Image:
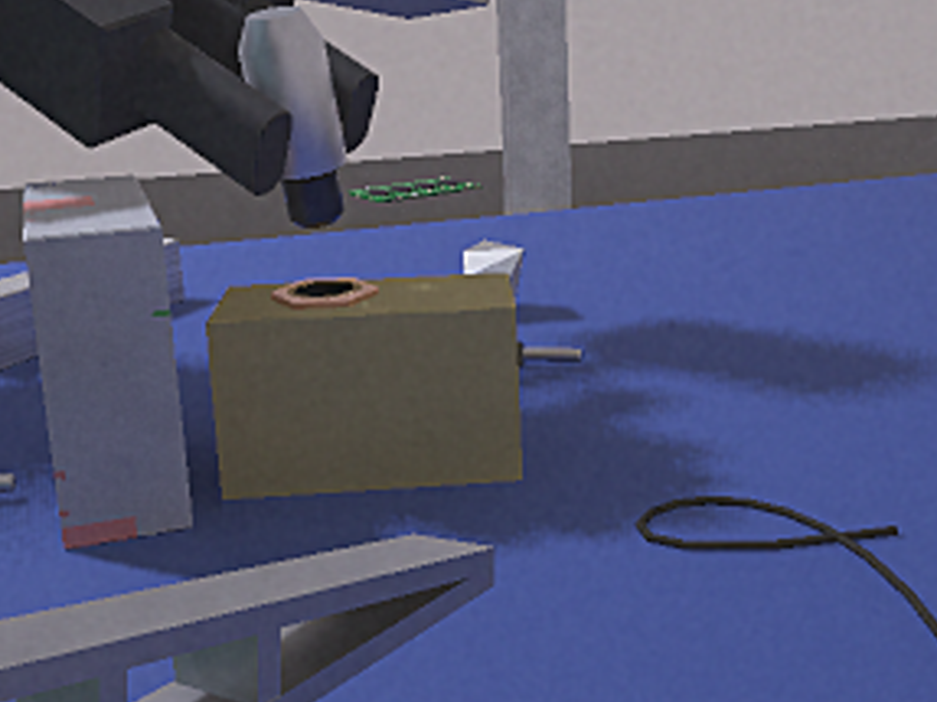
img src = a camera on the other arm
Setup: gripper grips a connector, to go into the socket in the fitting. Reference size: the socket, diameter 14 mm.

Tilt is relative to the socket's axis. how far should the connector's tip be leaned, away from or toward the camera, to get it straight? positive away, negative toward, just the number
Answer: -8°

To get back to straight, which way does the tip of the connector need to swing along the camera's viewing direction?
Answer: Toward the camera

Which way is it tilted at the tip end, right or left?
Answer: right

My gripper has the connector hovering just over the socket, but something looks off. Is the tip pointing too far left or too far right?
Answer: Too far right.

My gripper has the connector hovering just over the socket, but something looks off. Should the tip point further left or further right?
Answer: Further left.
